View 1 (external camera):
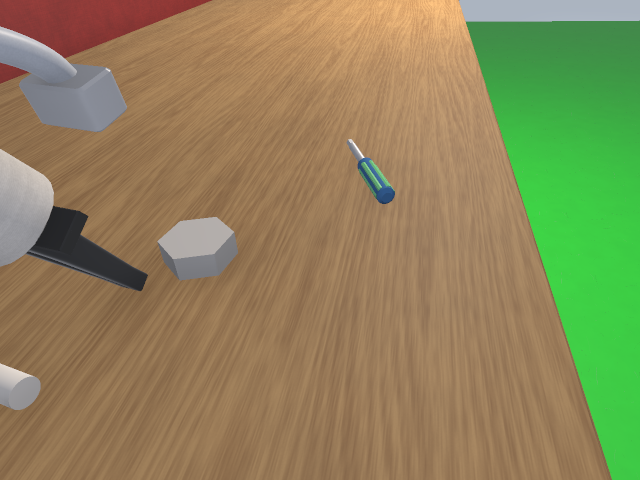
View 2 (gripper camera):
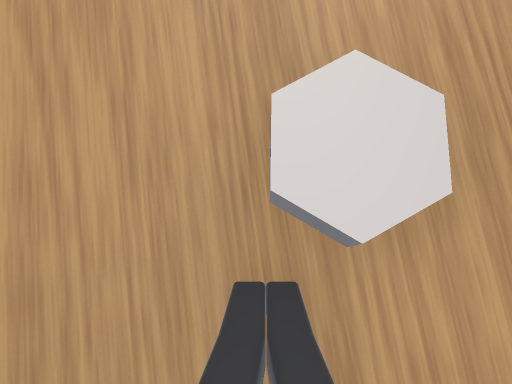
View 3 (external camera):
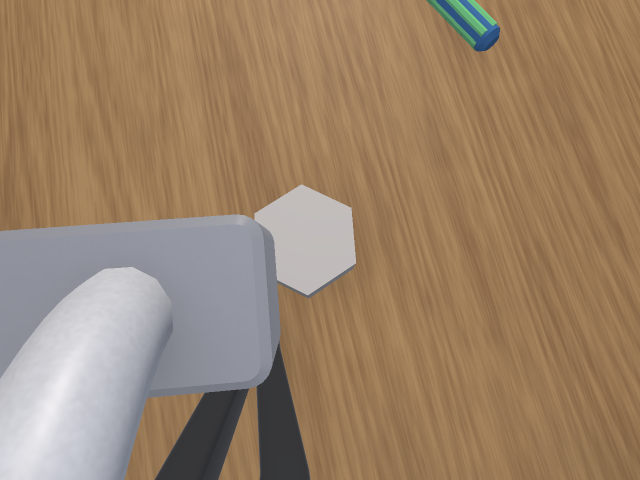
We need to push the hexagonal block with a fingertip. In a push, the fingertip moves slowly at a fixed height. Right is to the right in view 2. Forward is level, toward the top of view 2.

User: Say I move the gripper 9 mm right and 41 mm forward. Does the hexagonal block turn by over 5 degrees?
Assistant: Yes

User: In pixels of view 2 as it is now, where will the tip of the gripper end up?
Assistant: [298, 153]

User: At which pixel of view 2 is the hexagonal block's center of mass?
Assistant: [350, 152]

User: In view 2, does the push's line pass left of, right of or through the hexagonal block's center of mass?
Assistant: Left of it
